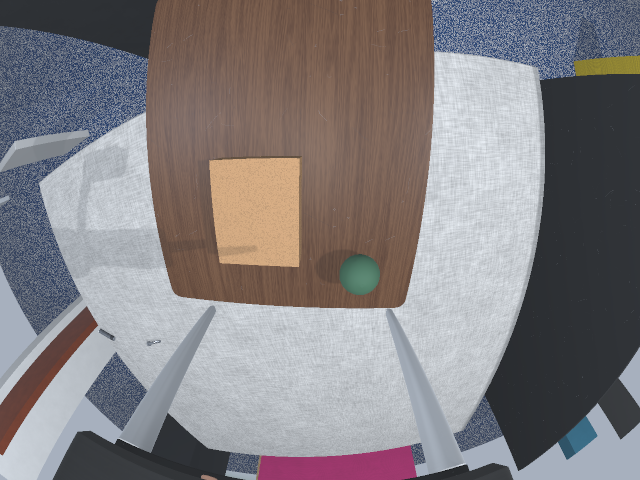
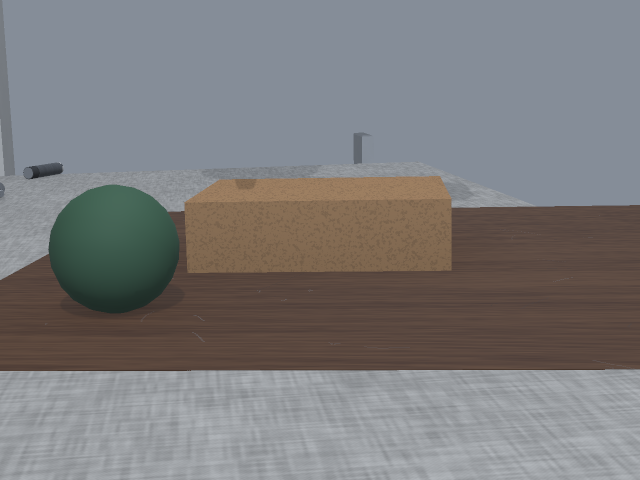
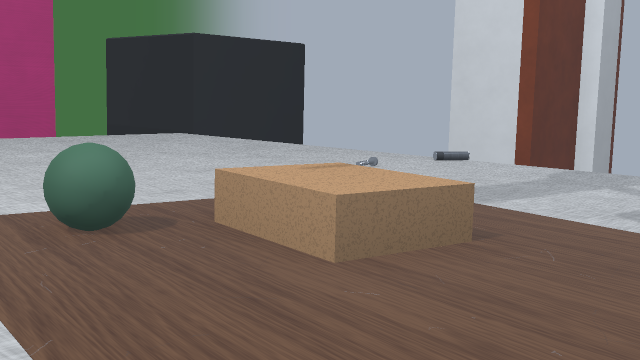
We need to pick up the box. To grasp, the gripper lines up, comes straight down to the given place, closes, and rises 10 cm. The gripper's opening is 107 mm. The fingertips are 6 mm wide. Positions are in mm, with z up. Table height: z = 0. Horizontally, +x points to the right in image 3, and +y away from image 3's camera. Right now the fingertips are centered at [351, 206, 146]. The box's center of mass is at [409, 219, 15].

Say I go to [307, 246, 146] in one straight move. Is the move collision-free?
Yes
